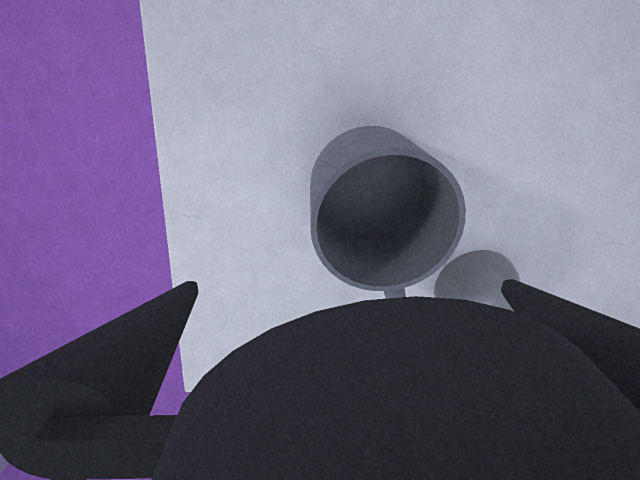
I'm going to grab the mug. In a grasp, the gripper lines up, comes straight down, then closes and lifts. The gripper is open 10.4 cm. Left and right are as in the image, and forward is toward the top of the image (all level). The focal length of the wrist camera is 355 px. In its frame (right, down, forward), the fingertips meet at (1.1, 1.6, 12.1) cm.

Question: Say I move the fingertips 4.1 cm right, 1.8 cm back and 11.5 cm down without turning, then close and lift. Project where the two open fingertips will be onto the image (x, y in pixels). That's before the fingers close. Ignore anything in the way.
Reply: (314, 211) and (471, 211)

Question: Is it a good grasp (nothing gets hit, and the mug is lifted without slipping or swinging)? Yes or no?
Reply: No
